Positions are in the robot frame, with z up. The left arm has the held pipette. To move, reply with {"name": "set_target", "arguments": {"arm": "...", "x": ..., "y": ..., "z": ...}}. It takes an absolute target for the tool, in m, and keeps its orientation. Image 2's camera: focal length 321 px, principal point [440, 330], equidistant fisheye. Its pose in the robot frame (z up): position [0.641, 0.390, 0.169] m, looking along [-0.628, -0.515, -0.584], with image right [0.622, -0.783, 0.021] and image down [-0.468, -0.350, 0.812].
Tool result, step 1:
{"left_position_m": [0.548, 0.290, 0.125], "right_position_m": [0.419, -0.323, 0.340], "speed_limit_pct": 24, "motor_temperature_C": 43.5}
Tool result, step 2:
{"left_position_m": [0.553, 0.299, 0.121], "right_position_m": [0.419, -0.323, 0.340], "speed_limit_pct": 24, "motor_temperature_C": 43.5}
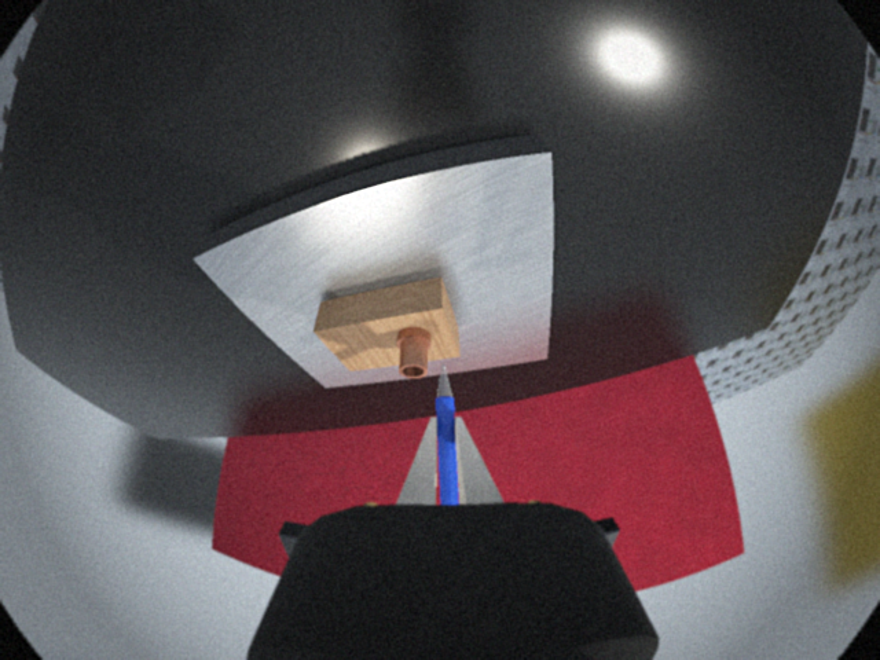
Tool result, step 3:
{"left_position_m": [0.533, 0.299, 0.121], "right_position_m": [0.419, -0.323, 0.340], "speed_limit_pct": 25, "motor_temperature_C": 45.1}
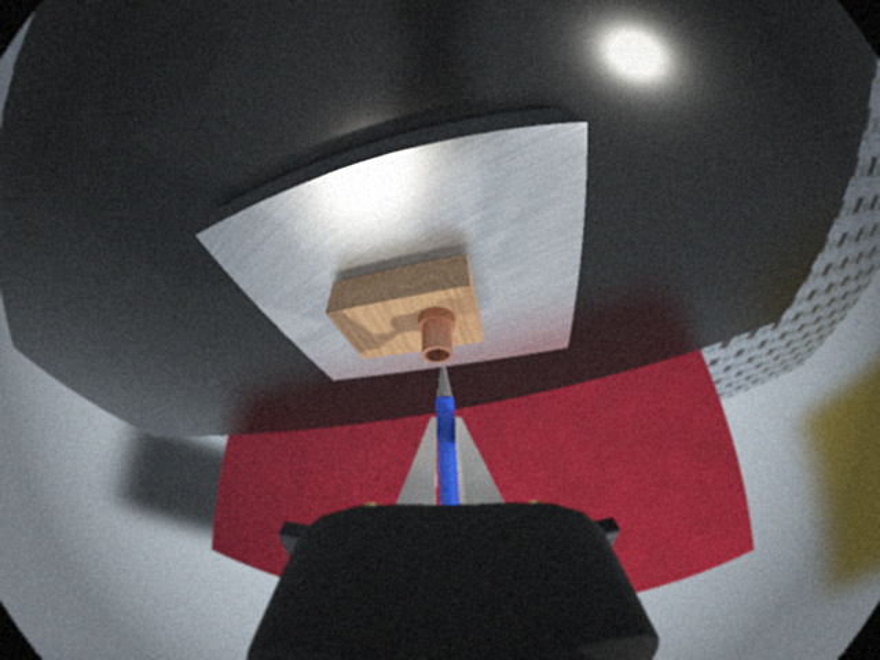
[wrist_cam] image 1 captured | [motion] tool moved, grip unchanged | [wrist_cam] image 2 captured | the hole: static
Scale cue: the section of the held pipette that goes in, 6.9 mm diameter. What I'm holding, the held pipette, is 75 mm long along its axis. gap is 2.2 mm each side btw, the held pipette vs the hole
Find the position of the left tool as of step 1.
[0.548, 0.290, 0.125]
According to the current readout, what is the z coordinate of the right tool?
0.340 m
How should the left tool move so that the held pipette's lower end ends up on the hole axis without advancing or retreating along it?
{"name": "set_target", "arguments": {"arm": "left", "x": 0.534, "y": 0.303, "z": 0.121}}
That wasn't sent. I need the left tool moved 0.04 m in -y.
{"name": "set_target", "arguments": {"arm": "left", "x": 0.533, "y": 0.259, "z": 0.121}}
